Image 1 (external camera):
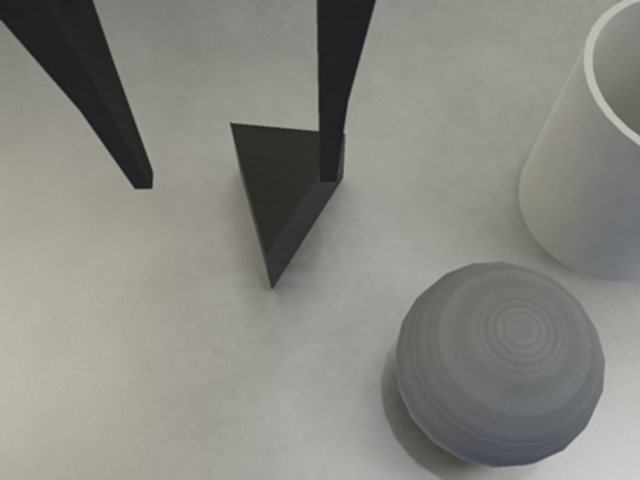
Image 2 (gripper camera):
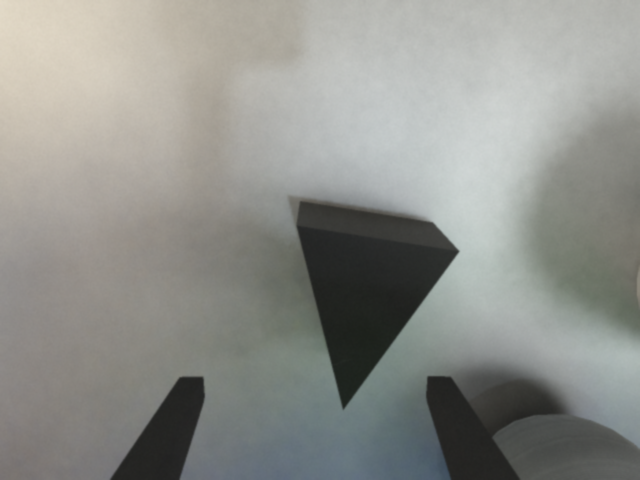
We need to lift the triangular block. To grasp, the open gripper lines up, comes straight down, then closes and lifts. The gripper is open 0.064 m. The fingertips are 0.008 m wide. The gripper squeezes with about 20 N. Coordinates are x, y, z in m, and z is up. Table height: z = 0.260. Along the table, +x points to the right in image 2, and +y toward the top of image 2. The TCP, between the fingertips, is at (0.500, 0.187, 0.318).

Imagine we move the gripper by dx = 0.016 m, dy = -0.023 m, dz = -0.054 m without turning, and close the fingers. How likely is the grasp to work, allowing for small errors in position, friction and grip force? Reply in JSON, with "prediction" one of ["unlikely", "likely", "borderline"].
{"prediction": "likely"}
